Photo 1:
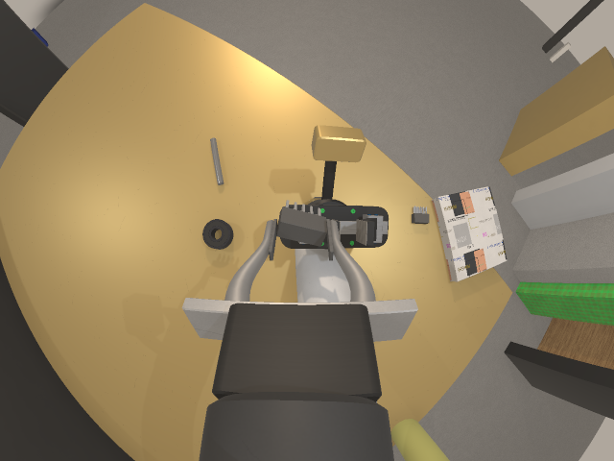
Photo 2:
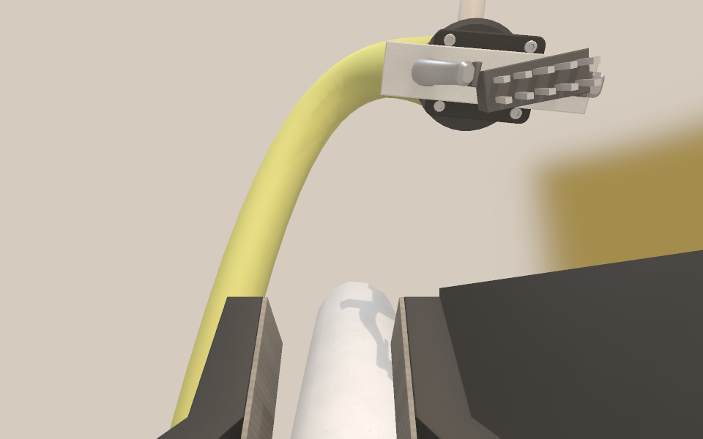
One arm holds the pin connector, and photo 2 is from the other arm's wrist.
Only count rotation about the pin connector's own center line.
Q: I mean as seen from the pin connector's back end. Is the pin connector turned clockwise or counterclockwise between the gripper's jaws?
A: clockwise

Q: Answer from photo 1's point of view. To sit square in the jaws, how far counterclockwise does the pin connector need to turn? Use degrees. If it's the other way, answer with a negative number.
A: 17

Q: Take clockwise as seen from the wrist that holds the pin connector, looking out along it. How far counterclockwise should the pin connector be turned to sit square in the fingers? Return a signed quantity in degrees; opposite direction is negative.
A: 17
